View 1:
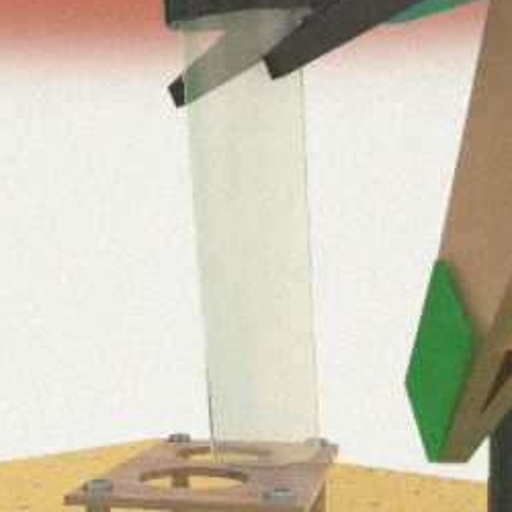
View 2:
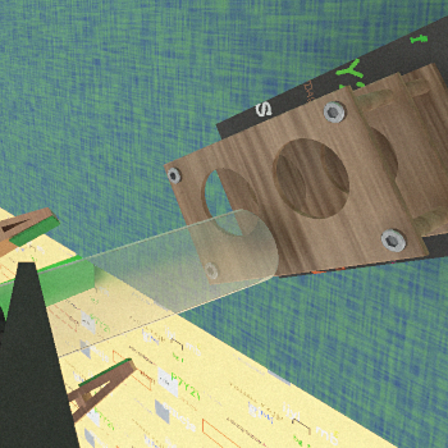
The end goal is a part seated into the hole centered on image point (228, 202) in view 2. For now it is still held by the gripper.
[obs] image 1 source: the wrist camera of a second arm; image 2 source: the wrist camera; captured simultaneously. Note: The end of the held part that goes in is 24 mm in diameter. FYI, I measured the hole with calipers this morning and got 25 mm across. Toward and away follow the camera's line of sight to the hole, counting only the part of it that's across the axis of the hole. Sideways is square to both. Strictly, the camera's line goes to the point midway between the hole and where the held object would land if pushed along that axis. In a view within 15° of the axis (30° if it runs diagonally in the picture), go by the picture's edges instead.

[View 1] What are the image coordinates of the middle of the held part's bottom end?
(265, 453)

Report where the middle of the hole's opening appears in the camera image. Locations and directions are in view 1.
(193, 477)

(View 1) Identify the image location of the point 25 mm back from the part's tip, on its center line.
(258, 344)

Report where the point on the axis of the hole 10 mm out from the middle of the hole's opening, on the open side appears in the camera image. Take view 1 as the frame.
(193, 432)

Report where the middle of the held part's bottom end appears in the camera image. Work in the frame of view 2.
(252, 244)

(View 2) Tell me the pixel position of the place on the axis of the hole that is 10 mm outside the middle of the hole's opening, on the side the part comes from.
(208, 210)

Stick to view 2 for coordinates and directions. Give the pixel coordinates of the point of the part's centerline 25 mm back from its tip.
(191, 265)

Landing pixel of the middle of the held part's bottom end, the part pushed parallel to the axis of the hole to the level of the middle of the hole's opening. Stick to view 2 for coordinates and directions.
(261, 240)

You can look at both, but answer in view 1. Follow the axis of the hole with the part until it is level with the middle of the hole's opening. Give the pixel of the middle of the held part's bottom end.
(265, 473)

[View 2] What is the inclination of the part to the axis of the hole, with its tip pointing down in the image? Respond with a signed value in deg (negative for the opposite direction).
+3

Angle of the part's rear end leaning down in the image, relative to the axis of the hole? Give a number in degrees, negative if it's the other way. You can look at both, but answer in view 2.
-3

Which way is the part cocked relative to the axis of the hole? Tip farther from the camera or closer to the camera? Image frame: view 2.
Closer

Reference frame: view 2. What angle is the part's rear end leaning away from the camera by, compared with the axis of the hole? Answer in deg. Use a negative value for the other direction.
+9

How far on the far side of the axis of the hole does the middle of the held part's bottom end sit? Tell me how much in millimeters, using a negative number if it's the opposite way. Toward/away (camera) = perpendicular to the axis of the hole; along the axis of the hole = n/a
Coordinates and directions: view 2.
-5.9

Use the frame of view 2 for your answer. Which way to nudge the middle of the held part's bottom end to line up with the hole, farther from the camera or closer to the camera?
Farther

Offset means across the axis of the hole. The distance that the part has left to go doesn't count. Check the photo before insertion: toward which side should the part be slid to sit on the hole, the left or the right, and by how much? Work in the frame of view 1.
The left, 16.0 mm

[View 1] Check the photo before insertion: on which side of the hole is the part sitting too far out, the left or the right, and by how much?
The right, 16.0 mm
